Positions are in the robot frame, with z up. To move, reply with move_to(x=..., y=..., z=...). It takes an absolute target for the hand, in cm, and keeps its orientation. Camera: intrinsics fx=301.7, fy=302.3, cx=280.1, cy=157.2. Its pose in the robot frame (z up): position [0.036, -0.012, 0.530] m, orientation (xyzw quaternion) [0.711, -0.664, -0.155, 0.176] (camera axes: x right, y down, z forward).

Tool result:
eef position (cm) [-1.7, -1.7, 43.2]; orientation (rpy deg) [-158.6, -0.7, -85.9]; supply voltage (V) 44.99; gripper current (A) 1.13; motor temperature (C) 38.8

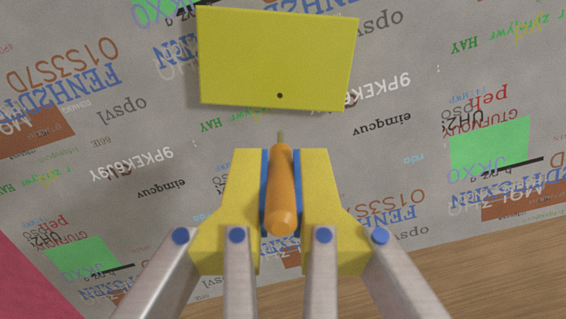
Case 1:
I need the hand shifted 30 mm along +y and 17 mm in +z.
move_to(x=-1.7, y=1.3, z=44.9)
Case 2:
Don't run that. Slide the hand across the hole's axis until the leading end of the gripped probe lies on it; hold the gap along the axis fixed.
move_to(x=-1.5, y=-1.7, z=43.2)
